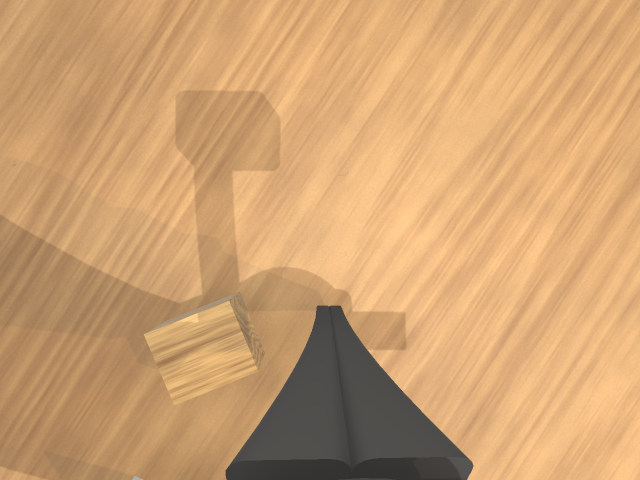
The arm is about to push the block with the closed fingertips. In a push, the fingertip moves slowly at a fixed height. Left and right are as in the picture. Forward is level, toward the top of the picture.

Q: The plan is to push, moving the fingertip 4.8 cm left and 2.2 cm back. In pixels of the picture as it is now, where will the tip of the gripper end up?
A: [226, 359]

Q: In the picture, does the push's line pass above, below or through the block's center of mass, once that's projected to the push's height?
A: Below it

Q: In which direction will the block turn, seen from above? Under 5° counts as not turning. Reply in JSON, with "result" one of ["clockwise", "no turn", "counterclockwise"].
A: {"result": "clockwise"}

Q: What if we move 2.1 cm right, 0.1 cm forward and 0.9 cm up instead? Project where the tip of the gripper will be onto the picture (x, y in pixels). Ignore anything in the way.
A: [377, 313]

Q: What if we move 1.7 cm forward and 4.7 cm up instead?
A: [341, 301]

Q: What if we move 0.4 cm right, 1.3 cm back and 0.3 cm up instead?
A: [338, 341]
